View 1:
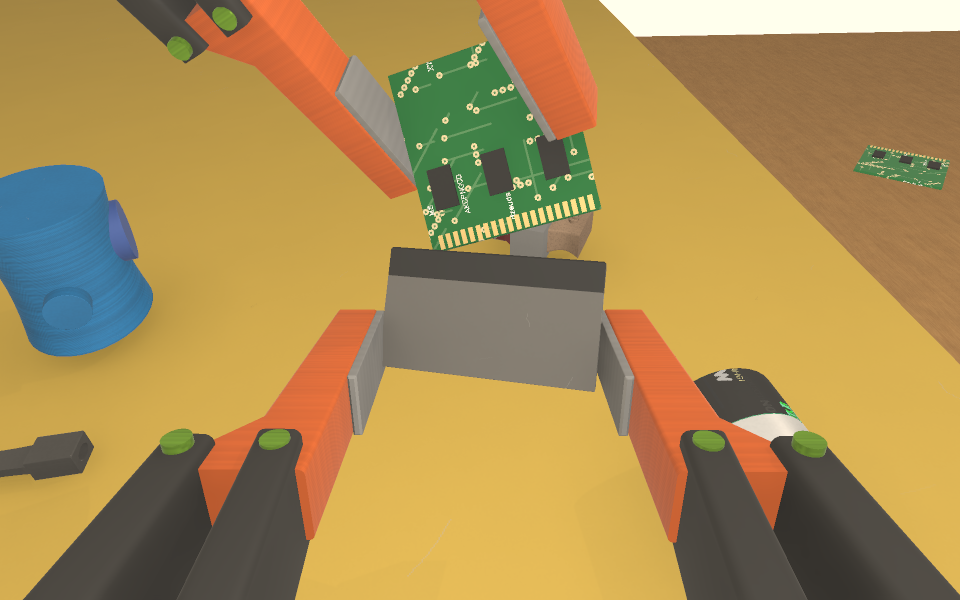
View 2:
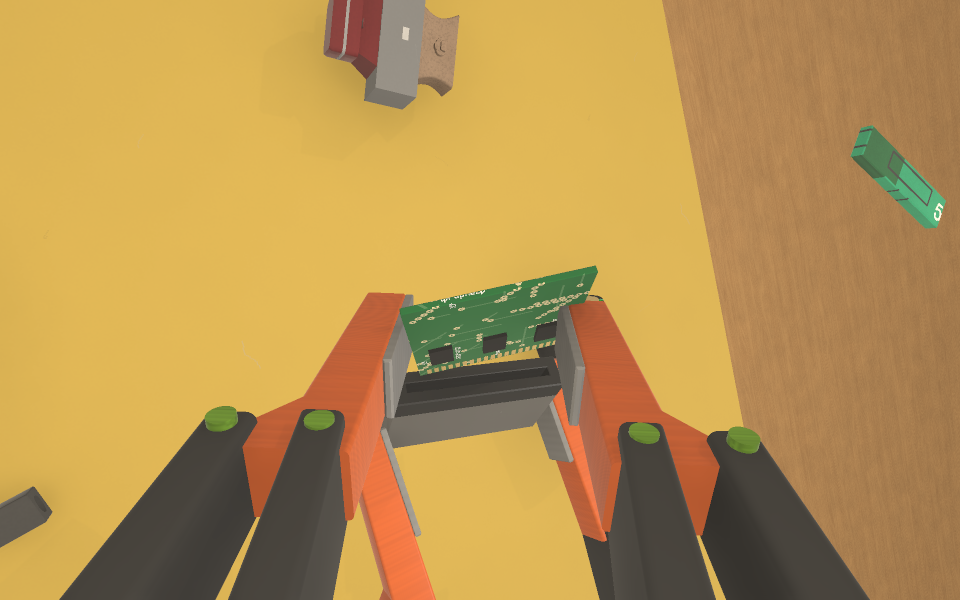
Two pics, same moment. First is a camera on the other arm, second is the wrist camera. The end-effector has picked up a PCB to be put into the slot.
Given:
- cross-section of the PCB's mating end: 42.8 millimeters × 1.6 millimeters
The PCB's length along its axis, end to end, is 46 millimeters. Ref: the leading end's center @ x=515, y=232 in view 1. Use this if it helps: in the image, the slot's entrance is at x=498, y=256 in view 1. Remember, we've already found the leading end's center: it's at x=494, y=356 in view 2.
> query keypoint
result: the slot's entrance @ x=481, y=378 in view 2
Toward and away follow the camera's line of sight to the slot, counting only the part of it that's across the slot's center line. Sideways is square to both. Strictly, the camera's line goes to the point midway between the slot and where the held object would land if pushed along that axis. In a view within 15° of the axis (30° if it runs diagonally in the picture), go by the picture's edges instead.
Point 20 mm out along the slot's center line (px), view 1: x=506, y=175
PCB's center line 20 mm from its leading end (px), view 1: x=495, y=152
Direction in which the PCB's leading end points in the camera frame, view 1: [0.25, 0.97, 0.06]
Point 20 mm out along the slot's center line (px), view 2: x=501, y=340
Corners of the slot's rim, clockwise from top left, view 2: x=405, y=383, x=547, y=366, x=550, y=374, x=407, y=392
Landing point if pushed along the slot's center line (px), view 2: x=487, y=368
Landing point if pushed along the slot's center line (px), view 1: x=512, y=259

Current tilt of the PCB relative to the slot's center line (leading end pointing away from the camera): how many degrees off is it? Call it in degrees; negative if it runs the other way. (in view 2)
20

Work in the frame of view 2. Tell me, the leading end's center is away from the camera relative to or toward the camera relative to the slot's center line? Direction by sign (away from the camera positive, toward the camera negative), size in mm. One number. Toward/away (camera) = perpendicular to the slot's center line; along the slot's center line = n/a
4

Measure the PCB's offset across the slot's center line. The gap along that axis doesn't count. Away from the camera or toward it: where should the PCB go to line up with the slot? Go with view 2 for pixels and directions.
Toward it

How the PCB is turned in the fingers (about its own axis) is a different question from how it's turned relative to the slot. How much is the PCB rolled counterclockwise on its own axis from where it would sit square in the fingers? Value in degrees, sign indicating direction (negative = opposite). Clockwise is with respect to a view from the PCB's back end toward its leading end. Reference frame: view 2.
16

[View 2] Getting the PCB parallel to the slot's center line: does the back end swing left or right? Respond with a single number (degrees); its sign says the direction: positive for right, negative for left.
7

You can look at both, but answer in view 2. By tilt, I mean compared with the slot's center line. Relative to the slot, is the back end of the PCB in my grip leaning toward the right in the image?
No

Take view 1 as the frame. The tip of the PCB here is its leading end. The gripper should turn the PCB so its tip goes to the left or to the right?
So the tip goes to the left.

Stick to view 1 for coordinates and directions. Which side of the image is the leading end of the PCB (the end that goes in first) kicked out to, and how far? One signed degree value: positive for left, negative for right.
-20°
